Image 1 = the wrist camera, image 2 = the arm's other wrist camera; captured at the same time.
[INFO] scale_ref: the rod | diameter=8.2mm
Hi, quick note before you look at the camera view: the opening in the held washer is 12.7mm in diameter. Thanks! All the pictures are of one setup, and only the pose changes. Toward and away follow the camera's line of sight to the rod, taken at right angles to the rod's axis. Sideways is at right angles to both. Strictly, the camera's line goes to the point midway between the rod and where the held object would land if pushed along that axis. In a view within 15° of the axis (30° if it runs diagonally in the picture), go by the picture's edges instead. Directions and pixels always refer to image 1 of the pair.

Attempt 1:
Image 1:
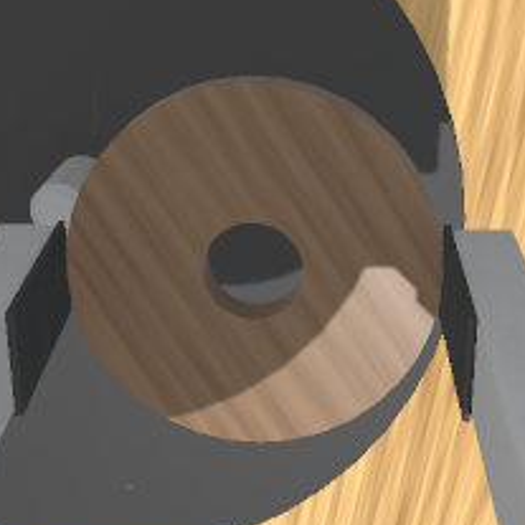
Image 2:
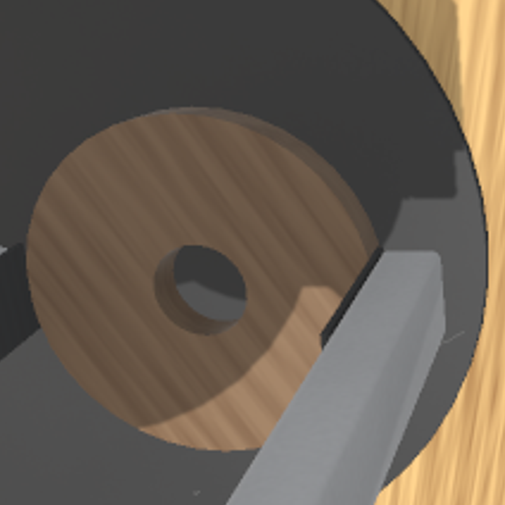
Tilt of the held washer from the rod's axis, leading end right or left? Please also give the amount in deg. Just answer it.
right, 2 degrees
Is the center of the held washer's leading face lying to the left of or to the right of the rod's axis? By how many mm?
right, 27 mm
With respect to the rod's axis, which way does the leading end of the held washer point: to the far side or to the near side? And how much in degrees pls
near side, 1 degree
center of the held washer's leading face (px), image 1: (257, 257)

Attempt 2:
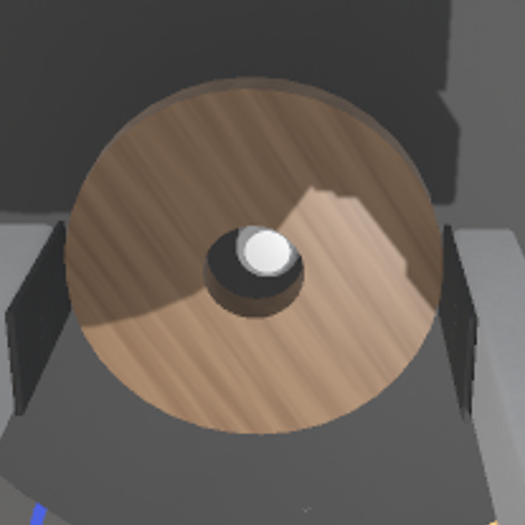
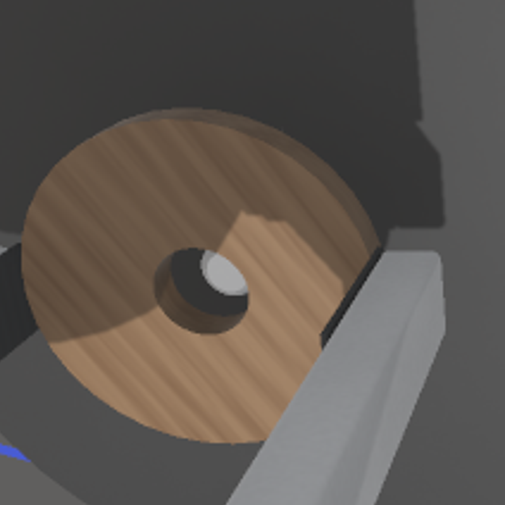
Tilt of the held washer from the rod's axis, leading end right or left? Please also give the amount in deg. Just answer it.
0 degrees
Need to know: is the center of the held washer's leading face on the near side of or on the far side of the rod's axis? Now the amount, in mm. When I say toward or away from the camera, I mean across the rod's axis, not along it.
0 mm
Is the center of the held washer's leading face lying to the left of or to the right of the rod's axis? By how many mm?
left, 1 mm
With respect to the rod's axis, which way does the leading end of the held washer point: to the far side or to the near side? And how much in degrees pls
0 degrees
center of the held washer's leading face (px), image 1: (255, 254)

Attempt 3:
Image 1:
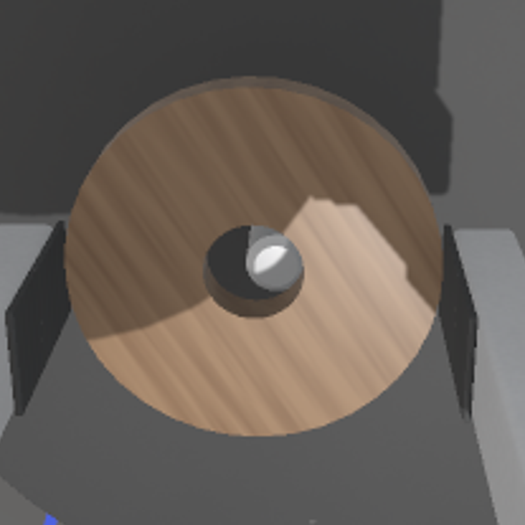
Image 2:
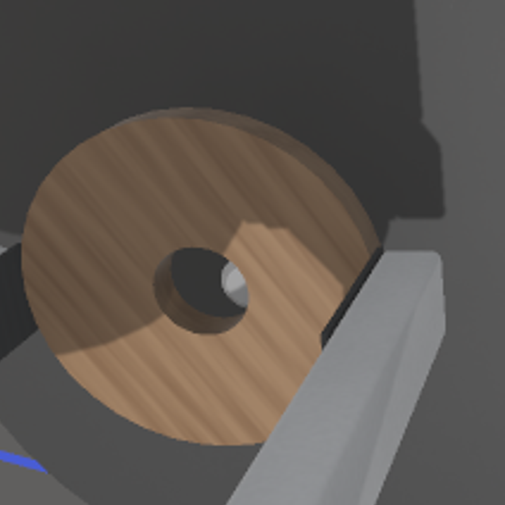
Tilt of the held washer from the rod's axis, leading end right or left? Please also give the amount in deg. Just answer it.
0 degrees
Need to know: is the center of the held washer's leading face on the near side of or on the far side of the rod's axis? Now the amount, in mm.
near side, 3 mm
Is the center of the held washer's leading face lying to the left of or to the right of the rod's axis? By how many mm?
left, 3 mm
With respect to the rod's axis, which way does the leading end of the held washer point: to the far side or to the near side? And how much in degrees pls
0 degrees
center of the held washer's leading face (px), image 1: (255, 255)

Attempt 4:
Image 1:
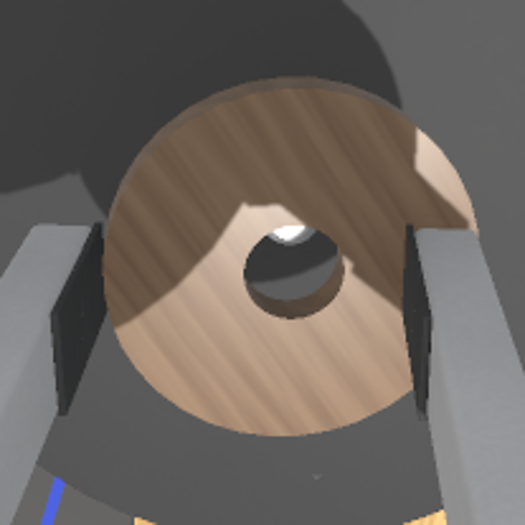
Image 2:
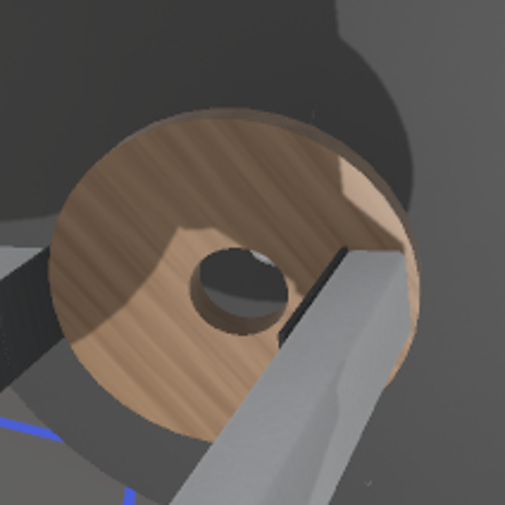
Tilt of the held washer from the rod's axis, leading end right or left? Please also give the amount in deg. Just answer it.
left, 5 degrees
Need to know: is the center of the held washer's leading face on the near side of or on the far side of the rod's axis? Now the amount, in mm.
far side, 1 mm
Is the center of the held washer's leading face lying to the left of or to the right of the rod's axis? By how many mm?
left, 1 mm
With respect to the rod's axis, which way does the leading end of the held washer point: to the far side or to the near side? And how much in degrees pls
near side, 1 degree
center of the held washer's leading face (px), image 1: (289, 255)

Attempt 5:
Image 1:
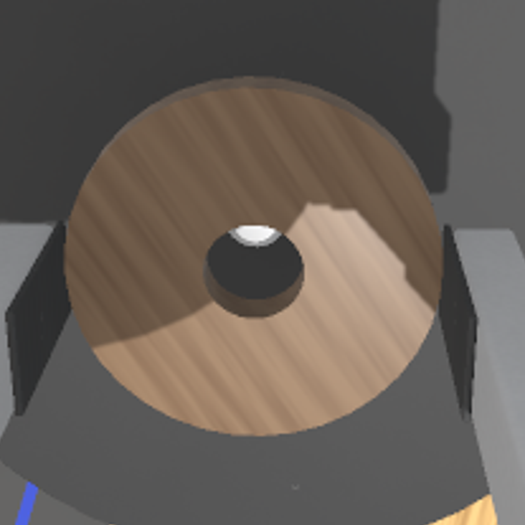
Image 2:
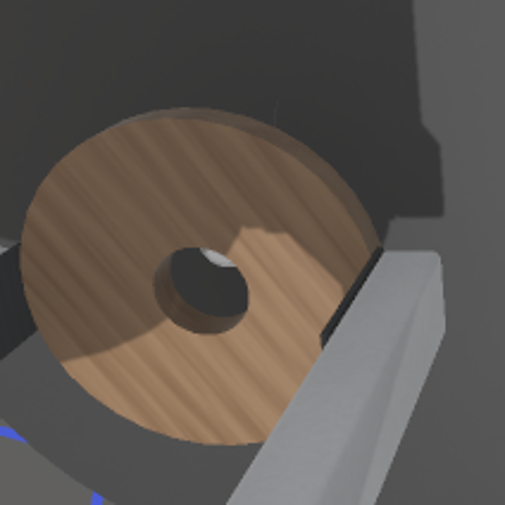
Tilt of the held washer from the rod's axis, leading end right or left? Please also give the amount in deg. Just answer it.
0 degrees
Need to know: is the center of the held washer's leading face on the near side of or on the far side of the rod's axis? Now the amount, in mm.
far side, 3 mm
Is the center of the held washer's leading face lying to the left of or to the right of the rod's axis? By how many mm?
right, 1 mm
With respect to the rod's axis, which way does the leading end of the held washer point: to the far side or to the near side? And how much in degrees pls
0 degrees
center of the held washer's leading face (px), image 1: (255, 255)
